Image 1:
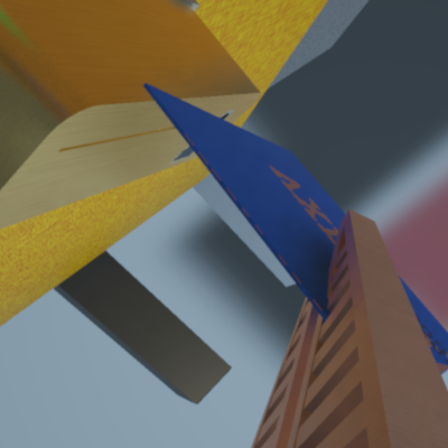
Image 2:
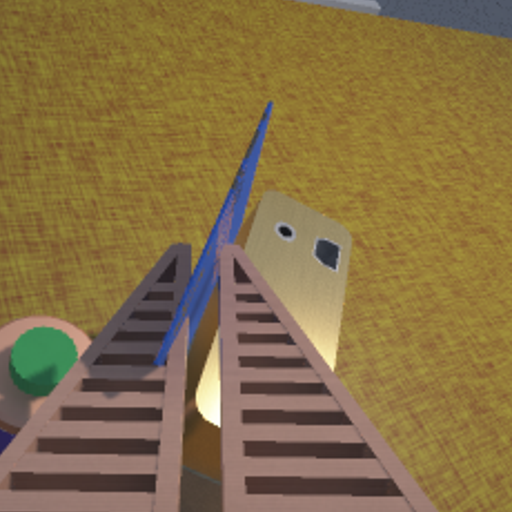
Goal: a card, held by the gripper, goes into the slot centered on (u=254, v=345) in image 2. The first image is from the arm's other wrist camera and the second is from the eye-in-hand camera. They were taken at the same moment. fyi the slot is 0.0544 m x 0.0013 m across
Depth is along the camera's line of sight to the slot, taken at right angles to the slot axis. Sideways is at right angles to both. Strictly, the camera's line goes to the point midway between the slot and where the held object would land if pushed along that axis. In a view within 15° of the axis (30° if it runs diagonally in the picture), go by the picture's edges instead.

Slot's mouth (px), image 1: (131, 136)
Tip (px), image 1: (232, 125)
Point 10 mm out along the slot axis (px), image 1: (159, 165)
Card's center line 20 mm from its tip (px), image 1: (273, 174)
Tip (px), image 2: (209, 293)
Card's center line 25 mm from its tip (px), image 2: (211, 281)
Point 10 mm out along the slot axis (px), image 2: (266, 332)
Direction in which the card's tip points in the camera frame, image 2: [-0.01, 0.18, 0.98]
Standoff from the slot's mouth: 16 mm
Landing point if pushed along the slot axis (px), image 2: (194, 316)
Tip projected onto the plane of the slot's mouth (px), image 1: (190, 75)
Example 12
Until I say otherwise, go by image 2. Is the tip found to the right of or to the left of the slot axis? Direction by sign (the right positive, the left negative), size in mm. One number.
-24
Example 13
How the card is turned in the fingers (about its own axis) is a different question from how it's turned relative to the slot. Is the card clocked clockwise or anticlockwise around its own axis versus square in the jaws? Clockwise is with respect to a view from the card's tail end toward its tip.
Clockwise
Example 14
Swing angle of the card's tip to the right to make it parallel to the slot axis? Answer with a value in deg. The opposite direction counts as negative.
-1
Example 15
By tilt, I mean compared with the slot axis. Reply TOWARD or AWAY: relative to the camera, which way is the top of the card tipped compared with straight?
TOWARD
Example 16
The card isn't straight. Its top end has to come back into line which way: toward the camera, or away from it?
away
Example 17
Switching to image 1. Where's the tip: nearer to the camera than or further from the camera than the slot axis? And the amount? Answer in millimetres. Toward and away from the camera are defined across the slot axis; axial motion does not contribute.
11 mm nearer
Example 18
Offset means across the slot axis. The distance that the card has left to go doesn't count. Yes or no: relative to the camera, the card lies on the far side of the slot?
No
